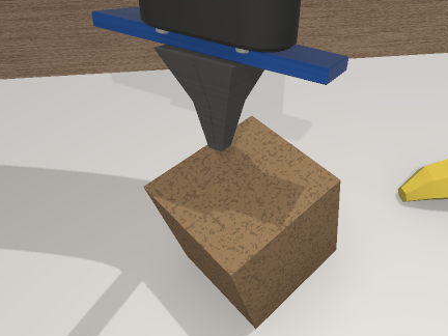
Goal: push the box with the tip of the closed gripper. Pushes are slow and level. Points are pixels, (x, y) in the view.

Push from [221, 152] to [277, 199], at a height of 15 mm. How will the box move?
It slides, and turns clockwise by about 25° (seen from above).
